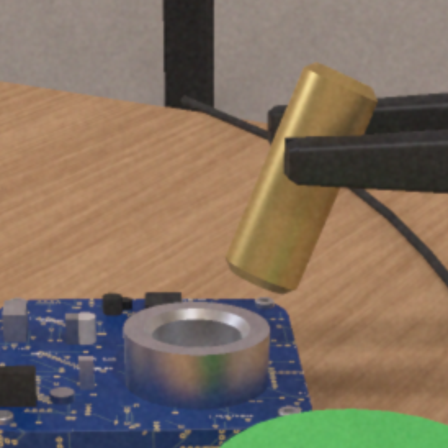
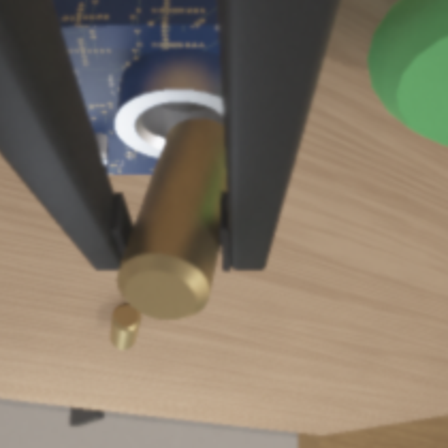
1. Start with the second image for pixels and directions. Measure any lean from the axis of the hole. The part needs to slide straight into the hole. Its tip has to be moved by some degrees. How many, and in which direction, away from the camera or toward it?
23 degrees, toward the camera.
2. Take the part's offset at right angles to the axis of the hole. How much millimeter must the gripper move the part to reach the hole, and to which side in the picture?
5 mm to the left
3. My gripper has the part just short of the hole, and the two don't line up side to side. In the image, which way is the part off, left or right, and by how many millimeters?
Right, 5 mm
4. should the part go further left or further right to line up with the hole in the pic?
further left
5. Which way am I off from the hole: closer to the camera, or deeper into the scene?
Closer to the camera.
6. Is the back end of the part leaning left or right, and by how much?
Left, 9°
